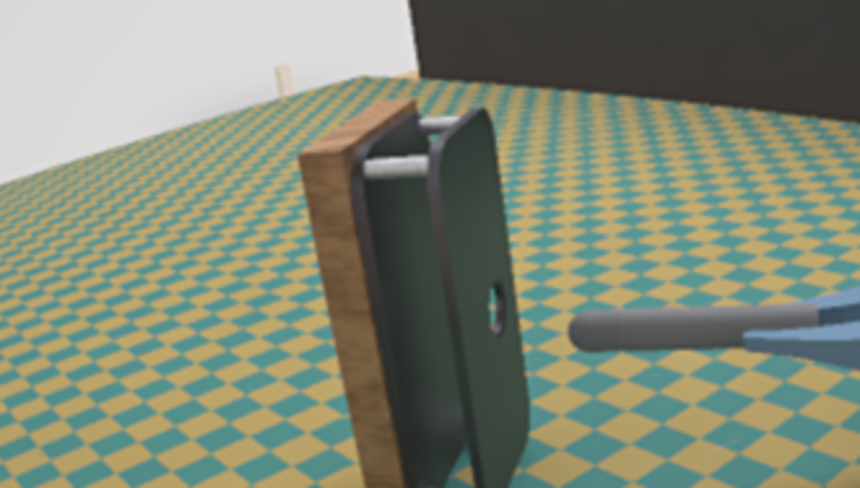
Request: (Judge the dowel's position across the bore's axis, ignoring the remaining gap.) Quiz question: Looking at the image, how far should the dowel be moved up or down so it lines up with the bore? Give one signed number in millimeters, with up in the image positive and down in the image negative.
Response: +7.3 mm
